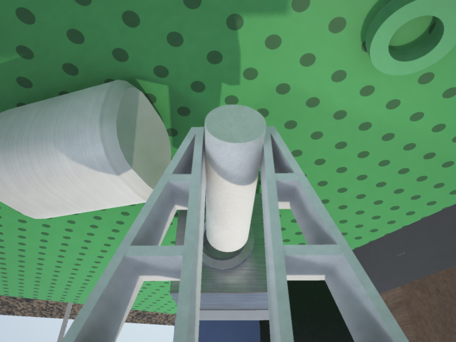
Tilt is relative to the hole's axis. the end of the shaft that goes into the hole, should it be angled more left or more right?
right
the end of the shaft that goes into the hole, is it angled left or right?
left
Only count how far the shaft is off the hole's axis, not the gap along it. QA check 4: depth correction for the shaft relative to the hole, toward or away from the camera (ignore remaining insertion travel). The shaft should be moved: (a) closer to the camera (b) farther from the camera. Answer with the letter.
b
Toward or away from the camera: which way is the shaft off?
Toward the camera
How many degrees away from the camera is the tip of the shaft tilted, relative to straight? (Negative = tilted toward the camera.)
-7°
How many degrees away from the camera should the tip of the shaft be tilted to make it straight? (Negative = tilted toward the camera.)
7°
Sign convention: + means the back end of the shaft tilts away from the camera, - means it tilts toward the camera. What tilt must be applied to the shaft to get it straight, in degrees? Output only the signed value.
-7
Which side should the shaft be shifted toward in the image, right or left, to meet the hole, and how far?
Left, 1.9 mm
